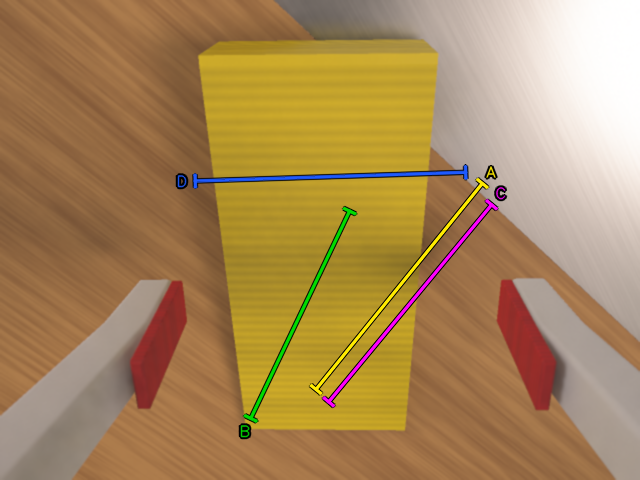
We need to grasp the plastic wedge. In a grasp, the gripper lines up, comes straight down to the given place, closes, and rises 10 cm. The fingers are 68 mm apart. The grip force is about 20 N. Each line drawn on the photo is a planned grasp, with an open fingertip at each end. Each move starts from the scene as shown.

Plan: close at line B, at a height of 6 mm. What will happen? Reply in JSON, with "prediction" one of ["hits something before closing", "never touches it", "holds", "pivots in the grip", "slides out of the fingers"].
{"prediction": "hits something before closing"}

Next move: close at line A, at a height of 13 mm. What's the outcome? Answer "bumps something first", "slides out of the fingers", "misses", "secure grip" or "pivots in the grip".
slides out of the fingers
